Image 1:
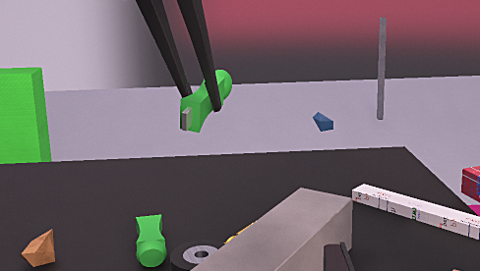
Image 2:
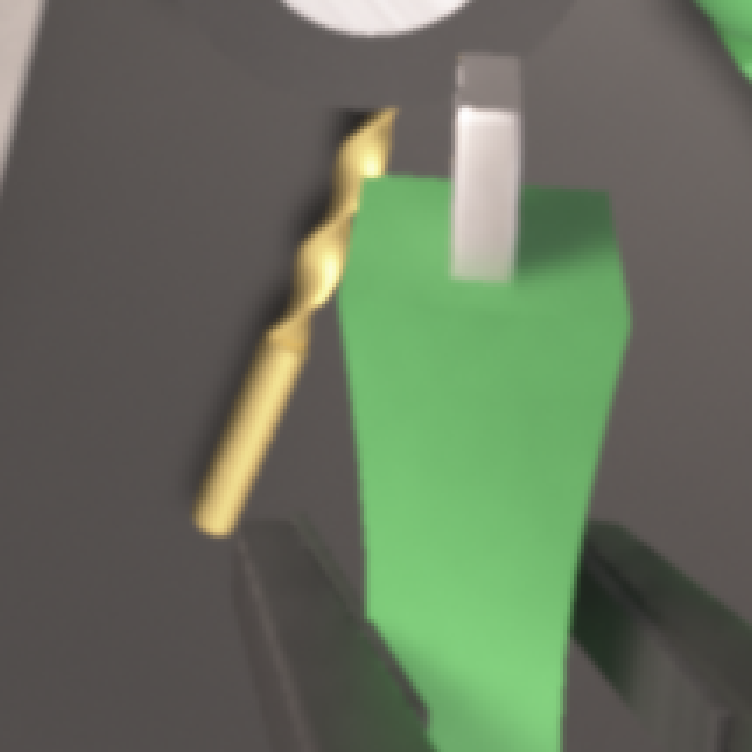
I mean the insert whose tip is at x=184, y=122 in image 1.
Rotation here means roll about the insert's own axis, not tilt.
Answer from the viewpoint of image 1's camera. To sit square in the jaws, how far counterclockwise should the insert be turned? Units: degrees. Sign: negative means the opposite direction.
21
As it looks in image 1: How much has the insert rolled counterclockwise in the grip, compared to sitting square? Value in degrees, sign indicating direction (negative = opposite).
-21
